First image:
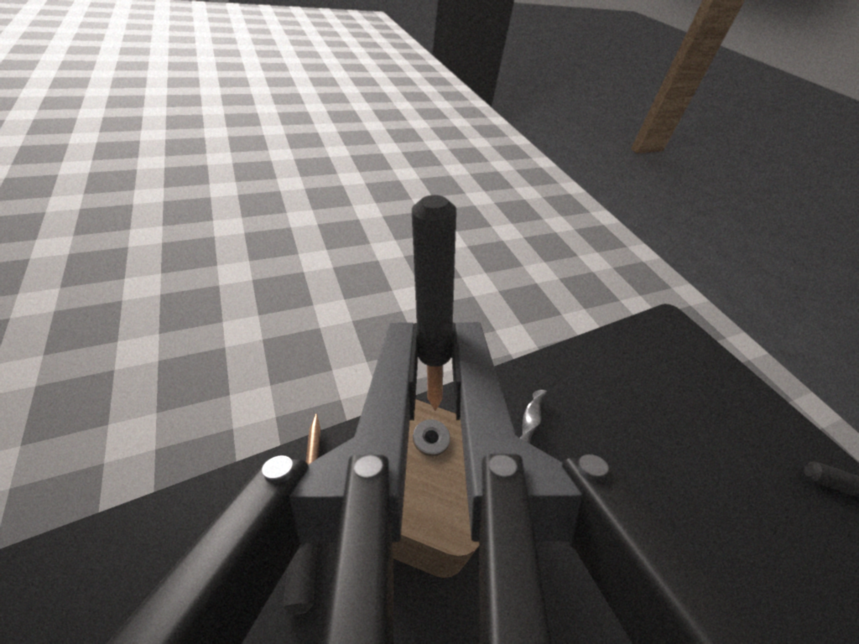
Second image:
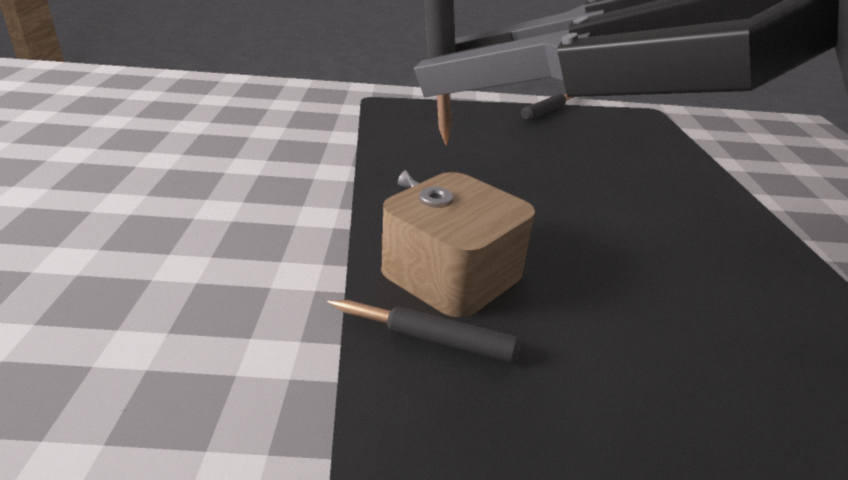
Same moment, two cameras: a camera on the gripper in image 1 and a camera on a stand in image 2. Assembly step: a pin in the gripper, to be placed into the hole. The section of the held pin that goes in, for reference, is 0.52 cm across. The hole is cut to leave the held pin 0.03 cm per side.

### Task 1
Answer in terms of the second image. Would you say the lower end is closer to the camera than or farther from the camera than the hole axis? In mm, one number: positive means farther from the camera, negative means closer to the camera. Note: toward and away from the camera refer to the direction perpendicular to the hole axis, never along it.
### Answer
-2.8
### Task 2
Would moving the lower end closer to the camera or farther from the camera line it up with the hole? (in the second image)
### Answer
farther
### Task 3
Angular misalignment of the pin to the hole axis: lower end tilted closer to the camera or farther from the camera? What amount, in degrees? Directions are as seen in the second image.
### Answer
farther, 5°
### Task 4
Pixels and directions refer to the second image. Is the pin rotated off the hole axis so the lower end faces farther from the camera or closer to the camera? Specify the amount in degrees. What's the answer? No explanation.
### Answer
farther, 5°
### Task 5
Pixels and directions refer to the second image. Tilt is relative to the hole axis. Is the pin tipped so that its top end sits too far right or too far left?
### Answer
left
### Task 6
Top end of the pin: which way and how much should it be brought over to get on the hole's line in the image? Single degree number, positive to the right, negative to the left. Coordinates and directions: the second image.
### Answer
7°
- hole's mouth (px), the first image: (431, 435)
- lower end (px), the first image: (435, 410)
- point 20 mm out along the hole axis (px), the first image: (438, 409)
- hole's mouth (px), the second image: (436, 194)
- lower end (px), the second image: (446, 144)
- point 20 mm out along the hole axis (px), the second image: (439, 152)
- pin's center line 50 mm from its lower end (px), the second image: (440, 19)
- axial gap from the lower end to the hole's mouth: 24.9 mm
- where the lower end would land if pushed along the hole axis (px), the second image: (441, 198)
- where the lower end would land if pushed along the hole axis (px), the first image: (427, 442)
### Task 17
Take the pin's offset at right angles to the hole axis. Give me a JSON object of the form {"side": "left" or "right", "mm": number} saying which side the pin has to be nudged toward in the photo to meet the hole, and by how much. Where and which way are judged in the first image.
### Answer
{"side": "right", "mm": 1.1}
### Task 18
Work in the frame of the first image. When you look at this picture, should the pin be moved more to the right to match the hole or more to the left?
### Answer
right
